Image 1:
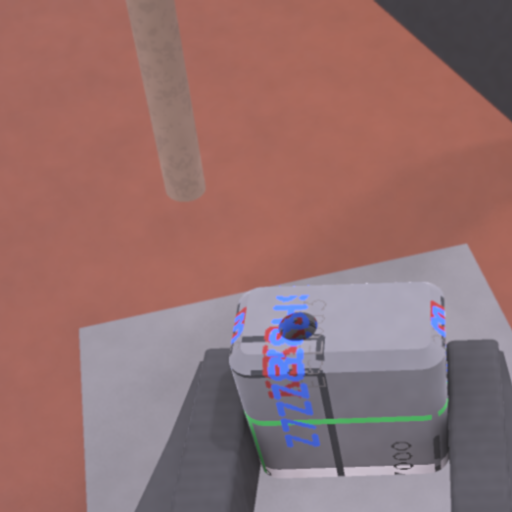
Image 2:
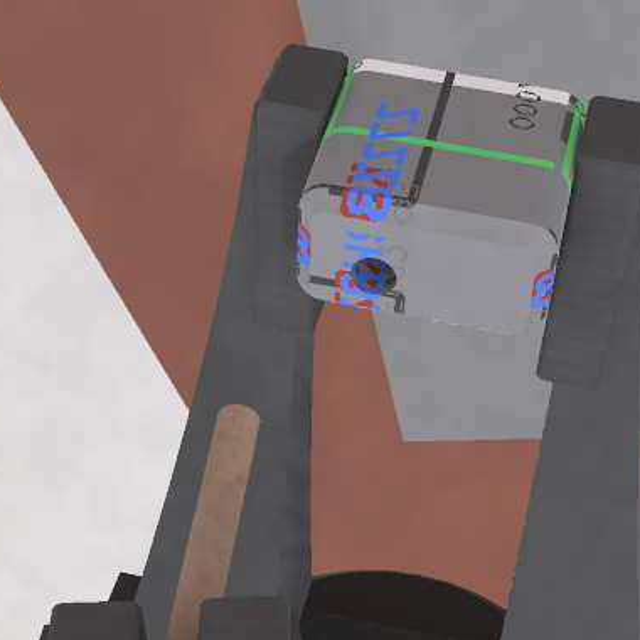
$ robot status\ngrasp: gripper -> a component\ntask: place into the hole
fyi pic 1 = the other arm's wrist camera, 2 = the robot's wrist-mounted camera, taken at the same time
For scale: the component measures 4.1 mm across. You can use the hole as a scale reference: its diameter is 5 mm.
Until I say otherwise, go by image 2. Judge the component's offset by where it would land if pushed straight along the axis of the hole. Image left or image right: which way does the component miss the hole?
Image left
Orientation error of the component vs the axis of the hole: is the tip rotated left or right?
left
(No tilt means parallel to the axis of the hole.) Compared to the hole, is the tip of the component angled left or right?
Left.
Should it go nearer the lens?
Yes
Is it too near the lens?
No
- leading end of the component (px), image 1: (185, 188)
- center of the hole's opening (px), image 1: (297, 326)
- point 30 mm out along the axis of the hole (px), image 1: (255, 129)
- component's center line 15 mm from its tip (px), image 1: (162, 67)
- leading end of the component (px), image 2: (238, 418)
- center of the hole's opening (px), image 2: (373, 276)
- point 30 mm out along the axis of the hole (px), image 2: (308, 482)
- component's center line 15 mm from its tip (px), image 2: (212, 537)
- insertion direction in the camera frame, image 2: [0.21, -0.77, 0.61]
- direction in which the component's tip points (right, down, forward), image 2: [0.12, -0.79, 0.60]
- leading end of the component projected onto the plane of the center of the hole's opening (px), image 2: (294, 266)
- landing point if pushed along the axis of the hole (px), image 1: (229, 332)
